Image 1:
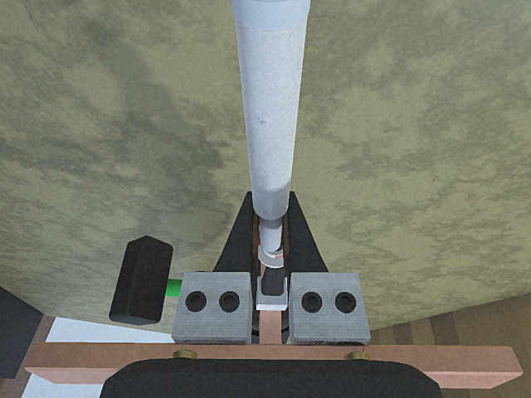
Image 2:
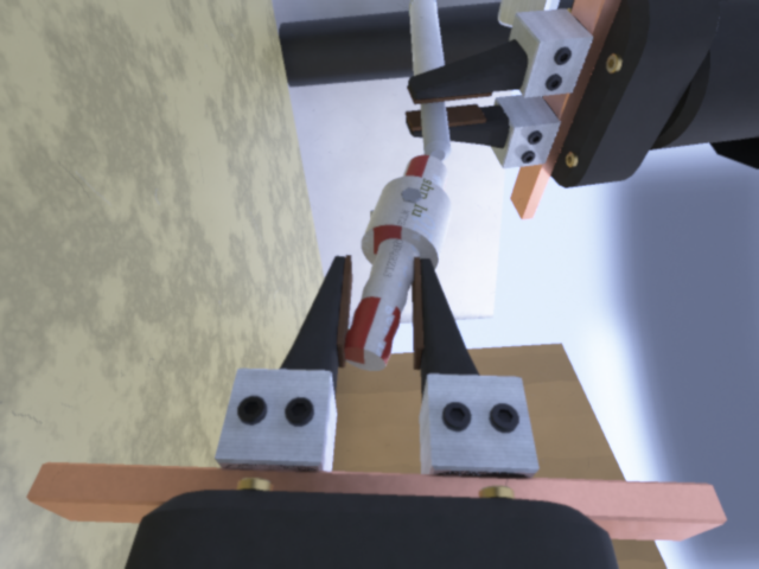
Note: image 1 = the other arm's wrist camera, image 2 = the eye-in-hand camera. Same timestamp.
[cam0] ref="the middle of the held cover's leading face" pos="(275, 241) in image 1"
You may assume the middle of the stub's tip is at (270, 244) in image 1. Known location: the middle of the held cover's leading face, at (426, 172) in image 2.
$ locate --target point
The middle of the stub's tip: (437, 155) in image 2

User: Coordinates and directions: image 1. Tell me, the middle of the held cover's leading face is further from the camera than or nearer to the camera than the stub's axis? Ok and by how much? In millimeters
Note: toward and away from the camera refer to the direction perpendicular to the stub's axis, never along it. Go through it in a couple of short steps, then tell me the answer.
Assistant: Image 1: leading end at (275, 241), stub at (270, 244)
Image 2: leading end at (426, 172), stub at (437, 155)
Let g be the gap along the axis, d the offset away from image 1's camera, and s the offset to the right in image 1
s ≈ 2.1 mm
In image 1 it looks -1.3 mm out along the axis: 0.37 g - 0.93 d + 0.02 s = -1.3
In image 2 it looks 4.1 mm out along the axis: 0.62 g - 0.14 d + 0.77 s = 4.1
Solving: g = 4.8 mm, d = 3.3 mm
=> Further, 3.3 mm
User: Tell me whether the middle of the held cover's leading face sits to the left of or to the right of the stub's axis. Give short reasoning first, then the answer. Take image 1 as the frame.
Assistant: Leading end at (275, 241), stub at (270, 244)
Gap along the axis ≈ 4.7 mm
Pushed straight on, it lands at (276, 236)
Its miss has a component of 5.3 px to the right
Scale that way ≈ 2.48 px/mm
Offset = 5.3 / 2.48 = 2.1 mm
=> Right
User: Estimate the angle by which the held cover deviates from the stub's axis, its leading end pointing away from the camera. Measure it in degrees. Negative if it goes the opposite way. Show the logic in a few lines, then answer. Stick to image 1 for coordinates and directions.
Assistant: Leading end at (275, 241)
50 mm back along its center line: (274, 251)
If it were straight, that would be at (274, 275)
The difference has a component of 22.7 px further from the camera
At about 1.72 px/mm, that's 22.7 / 1.72 = 13.2 mm
Its rear end leans asin(13.2 / 50) = 15° that way, so its leading end points nearer to the camera
=> -15
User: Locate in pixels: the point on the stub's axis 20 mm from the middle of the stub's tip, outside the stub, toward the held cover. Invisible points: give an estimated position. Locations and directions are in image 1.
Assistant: (270, 260)
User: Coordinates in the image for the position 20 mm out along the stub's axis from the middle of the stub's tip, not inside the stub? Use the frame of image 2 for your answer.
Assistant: (442, 204)
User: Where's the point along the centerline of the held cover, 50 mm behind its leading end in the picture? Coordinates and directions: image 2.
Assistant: (378, 313)
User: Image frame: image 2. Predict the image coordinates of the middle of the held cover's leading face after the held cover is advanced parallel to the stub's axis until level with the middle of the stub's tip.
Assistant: (426, 161)
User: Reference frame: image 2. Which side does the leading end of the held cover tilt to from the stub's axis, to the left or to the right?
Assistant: Right
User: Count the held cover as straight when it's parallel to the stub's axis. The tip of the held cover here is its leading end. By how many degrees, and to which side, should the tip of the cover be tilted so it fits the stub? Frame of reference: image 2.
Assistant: 15° to the left
